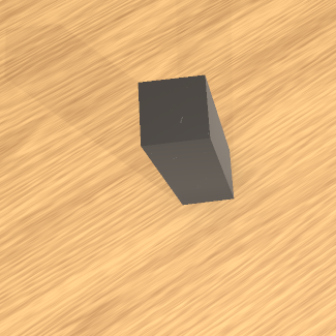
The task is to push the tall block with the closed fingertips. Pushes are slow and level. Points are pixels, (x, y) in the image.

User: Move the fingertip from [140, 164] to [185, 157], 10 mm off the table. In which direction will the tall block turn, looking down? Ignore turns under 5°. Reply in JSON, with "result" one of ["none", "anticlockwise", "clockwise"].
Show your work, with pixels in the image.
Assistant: In the image, it goes mostly right.
The center of mass is at [192, 148]. Projected to the push's height, it's at [204, 173].
The push's line passes above the center of mass.
Pushing right, above the center of mass, turns it clockwise.
Answer: {"result": "clockwise"}
